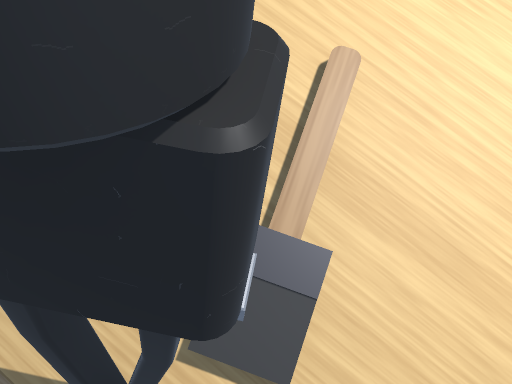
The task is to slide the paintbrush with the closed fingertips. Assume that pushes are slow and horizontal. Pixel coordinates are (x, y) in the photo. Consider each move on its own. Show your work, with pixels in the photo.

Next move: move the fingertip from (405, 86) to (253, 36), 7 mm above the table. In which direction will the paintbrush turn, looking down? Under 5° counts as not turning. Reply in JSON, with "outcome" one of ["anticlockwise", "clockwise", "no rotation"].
Center of mass: (283, 235)
Looking along the push, its line passes 106 mm right of the center of mass.
Pushing on the right turns it counterclockwise.
Answer: {"outcome": "anticlockwise"}

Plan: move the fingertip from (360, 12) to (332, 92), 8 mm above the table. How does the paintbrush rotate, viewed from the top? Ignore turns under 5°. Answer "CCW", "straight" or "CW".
Center of mass: (283, 235)
The line of the push goes through the center of mass.
That leaves almost no lever to turn it.
Answer: straight
